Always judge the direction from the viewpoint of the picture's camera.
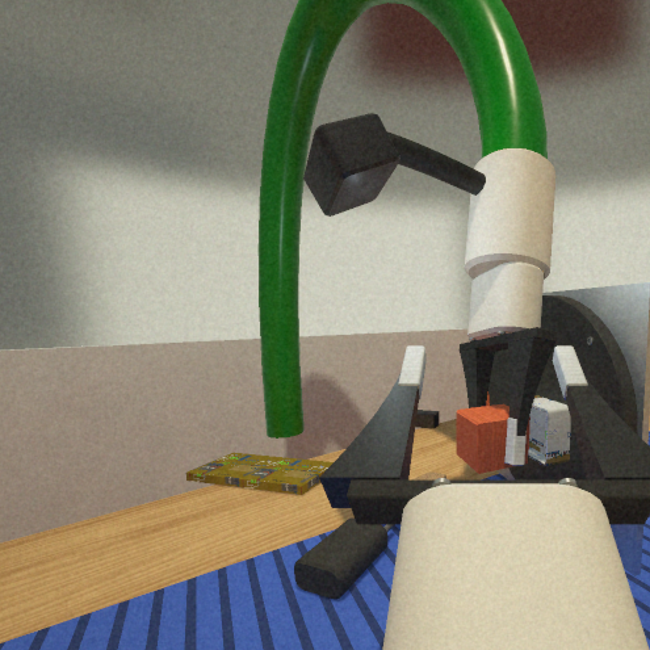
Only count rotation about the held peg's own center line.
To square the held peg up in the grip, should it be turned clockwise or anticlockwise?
Anticlockwise
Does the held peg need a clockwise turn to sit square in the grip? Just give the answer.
No
